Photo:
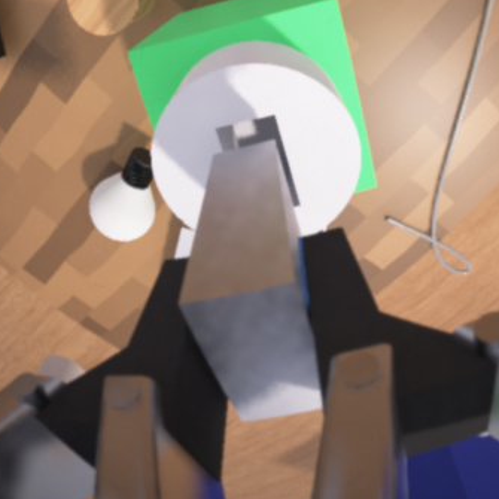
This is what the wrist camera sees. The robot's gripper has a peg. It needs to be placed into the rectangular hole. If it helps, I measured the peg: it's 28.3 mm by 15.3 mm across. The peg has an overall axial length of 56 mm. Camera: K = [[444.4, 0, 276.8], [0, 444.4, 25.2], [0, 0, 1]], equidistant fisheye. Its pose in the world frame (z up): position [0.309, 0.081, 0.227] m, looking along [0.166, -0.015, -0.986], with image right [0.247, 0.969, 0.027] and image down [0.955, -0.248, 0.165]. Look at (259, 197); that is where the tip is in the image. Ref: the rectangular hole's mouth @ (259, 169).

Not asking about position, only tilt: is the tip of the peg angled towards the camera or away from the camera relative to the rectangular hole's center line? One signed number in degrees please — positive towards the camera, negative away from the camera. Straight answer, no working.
-5.1

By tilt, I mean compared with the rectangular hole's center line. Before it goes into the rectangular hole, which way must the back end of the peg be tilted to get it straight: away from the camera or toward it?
The back end must be tilted 5.1° away from the camera.

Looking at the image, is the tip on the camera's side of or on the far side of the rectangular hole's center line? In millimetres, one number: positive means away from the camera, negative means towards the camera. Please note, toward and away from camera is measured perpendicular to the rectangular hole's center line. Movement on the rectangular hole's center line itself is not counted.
2.3

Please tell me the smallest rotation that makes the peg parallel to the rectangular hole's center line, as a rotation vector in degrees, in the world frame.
[3, 5, 0]

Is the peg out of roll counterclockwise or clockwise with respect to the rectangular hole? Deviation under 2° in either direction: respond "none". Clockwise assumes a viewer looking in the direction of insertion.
none

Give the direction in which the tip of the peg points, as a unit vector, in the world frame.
[0.08, -0.05, -1.00]

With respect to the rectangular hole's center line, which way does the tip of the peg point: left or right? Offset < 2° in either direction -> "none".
none

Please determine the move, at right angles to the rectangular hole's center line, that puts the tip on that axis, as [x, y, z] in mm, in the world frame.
[-2.2, 0.6, 0.0]

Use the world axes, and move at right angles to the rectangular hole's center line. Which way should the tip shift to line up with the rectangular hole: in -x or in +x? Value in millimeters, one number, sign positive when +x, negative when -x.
-2.2

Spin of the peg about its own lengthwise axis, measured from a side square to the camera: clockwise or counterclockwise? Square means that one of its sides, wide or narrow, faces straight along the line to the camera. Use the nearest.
counterclockwise

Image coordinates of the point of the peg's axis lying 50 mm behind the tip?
(264, 336)

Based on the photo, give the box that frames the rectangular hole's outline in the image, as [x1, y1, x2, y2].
[215, 114, 301, 217]

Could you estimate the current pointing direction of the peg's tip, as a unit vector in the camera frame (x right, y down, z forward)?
[-0.05, -0.08, 1.00]

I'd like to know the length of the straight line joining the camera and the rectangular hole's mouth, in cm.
12.2 cm

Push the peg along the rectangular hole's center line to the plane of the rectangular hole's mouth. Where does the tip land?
(259, 176)

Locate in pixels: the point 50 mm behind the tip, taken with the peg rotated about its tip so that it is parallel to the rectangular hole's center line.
(257, 354)
